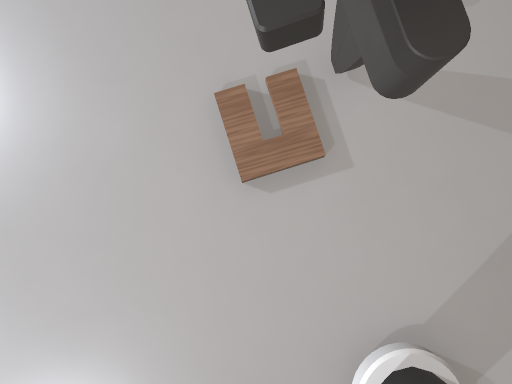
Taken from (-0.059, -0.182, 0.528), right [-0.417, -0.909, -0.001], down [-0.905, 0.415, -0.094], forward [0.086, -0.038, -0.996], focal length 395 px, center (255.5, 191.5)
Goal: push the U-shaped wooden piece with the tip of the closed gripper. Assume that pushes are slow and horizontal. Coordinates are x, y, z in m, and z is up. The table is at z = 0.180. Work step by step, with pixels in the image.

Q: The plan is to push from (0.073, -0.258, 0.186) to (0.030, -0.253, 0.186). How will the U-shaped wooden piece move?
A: Center of mass: (270, 128)
Path: (272, 58) to (286, 103)
Looking along the push, its line passes 0.021 m left of the center of mass.
Pushing on the left turns it clockwise.
Answer: It slides, and turns clockwise by about 15° (seen from above).
